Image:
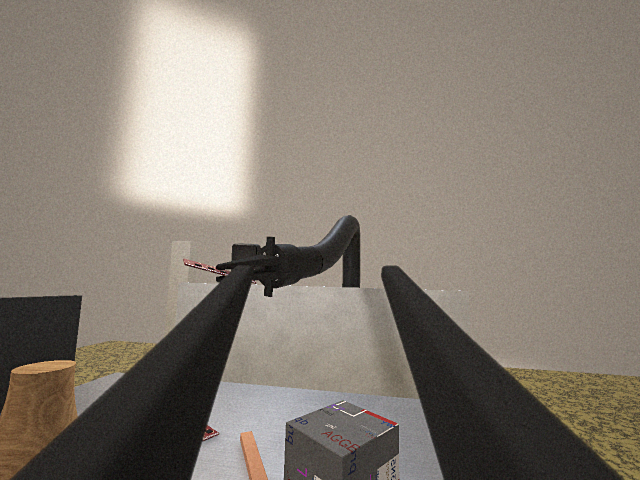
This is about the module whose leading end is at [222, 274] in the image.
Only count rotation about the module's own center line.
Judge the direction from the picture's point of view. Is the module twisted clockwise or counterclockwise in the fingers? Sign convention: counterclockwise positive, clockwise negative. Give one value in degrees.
-17
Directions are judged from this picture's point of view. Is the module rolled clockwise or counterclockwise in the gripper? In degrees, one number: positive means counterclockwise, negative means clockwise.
-17
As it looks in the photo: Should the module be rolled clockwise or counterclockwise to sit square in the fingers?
counterclockwise
